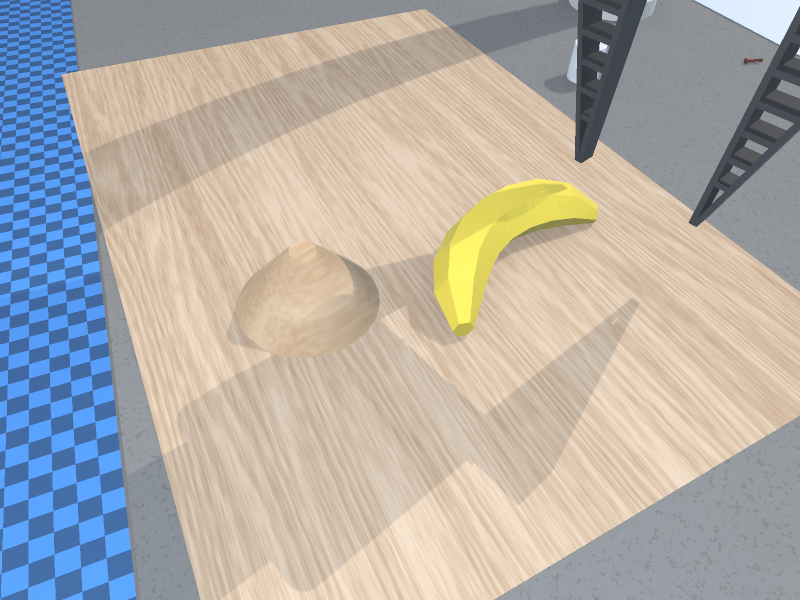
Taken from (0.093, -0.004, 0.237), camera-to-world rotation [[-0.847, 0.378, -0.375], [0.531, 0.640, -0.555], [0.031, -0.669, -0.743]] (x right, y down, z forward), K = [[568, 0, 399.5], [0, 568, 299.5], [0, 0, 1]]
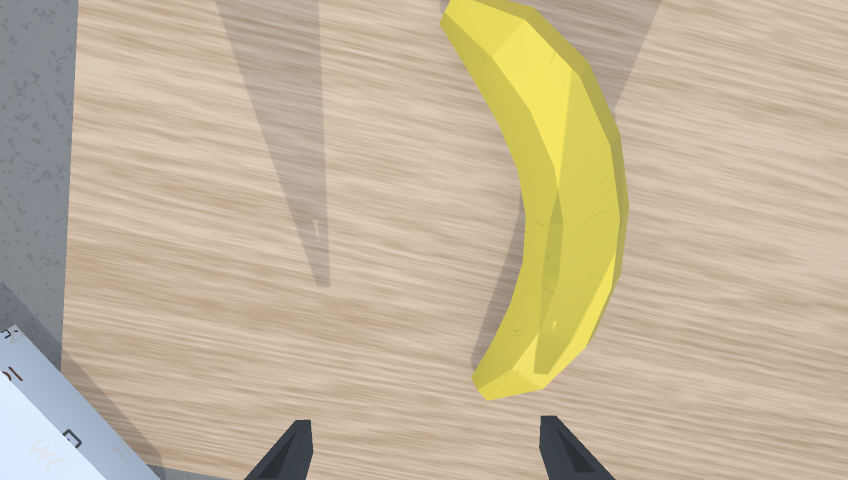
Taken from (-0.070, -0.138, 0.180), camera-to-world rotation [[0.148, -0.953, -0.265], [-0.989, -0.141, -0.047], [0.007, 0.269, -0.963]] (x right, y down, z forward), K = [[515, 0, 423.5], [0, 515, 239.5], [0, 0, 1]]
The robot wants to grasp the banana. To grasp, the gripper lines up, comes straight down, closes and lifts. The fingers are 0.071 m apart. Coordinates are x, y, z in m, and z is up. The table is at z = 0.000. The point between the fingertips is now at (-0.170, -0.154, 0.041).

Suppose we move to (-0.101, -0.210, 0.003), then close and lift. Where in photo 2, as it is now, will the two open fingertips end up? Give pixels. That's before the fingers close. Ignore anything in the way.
(509, 217) and (711, 214)

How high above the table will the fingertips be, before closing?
0.003 m

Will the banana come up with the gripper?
Yes

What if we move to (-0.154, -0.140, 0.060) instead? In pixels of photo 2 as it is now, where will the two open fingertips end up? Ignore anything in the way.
(251, 421) and (516, 416)
